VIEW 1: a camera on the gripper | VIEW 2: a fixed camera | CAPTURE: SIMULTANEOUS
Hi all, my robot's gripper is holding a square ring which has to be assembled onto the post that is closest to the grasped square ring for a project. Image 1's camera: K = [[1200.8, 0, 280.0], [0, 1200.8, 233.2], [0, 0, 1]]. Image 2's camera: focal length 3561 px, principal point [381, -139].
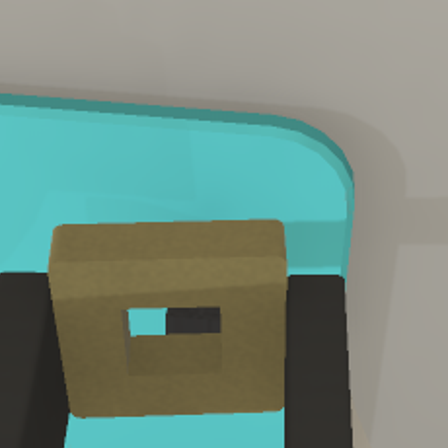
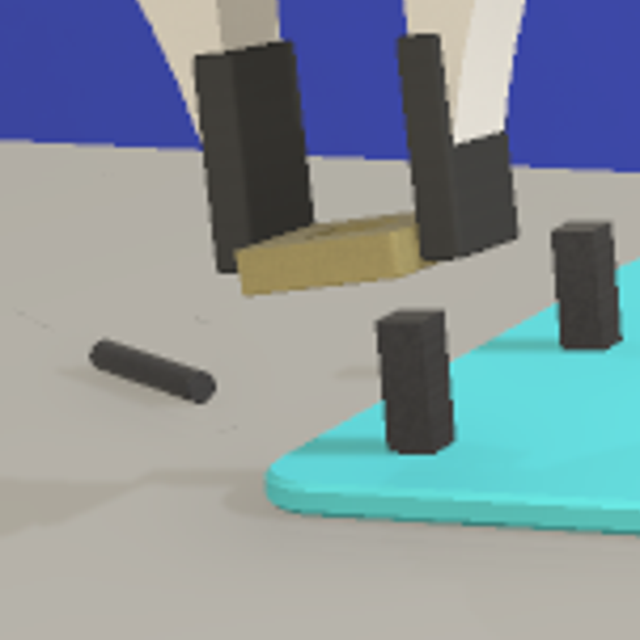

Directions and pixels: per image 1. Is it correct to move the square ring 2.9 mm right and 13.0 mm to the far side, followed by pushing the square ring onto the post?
Not yet. Swing the square ring's back end 7.4 deg left and 2.4 deg to the near side, pivoting on its leading end. Turn it 2.2 deg clockwise, as seen from its back end. Then make that move, and guide it straight on.
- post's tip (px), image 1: [193, 339]
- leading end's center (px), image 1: [174, 302]
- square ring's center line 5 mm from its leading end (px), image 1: [173, 337]
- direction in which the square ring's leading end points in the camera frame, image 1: [-0.05, -0.66, 0.75]
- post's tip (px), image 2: [409, 315]
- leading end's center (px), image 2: [360, 272]
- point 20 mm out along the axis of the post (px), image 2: [395, 161]
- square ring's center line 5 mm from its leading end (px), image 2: [353, 232]
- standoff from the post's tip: 8.7 mm
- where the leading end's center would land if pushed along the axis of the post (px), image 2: [367, 341]
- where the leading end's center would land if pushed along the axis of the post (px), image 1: [185, 248]

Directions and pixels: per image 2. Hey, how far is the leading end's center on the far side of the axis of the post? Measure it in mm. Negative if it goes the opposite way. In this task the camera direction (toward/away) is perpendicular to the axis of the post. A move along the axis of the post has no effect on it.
-12.1

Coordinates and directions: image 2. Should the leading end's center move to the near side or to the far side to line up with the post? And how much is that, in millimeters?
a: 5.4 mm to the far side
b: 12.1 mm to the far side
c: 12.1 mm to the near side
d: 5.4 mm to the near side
b
